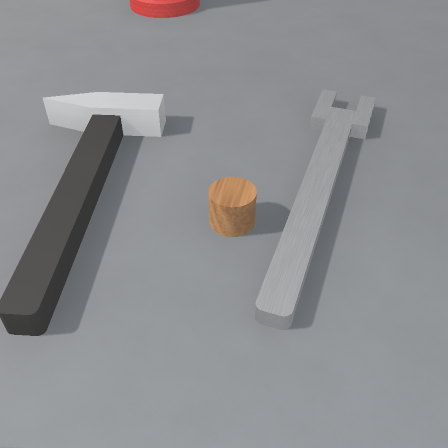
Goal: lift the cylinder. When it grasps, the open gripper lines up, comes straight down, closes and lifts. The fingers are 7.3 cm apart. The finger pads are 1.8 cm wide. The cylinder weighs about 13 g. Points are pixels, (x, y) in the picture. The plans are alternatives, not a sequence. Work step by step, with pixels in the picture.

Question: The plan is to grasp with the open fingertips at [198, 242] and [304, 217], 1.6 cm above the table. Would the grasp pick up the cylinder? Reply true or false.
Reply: Way in: clear.
Between the pads: nothing. They close 0.4 cm to the side of it.
Answer: false

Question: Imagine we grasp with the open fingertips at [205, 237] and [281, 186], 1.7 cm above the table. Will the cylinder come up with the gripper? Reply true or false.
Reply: Way in: clear.
The fingers overlap it by 1.0 cm from their tips.
Width at the pads: 3.1 cm
Once gripped, the pads press on it about 10° from head-on.
Weight: about 13 g
Center of mass: [232, 206], 1.0 cm horizontally from the middle of where it's gripped
The pads can hold that.
Answer: true

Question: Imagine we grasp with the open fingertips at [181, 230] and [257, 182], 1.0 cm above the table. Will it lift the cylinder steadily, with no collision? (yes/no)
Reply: Way in: clear.
The fingers overlap it by 1.7 cm from their tips.
Width at the pads: 3.1 cm
Once gripped, the pads press on it head-on.
Weight: about 13 g
Center of mass: [232, 206], 0.9 cm horizontally from the middle of where it's gripped
The pads can hold that.
Answer: yes

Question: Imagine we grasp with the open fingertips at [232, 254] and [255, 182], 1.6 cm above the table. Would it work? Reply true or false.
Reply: Way in: clear.
The fingers overlap it by 1.1 cm from their tips.
Width at the pads: 3.1 cm
Once gripped, the pads press on it about 5° from head-on.
Weight: about 13 g
Center of mass: [232, 206], 1.0 cm horizontally from the middle of where it's gripped
The pads can hold that.
Answer: true

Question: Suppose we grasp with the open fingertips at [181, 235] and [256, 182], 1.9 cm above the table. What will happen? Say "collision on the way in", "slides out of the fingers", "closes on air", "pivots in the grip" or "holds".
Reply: Way in: clear.
The fingers overlap it by 0.8 cm from their tips.
Width at the pads: 3.1 cm
Once gripped, the pads press on it head-on.
Weight: about 13 g
Center of mass: [232, 206], 0.1 cm horizontally from the middle of where it's gripped
The pads can hold that.
Answer: holds
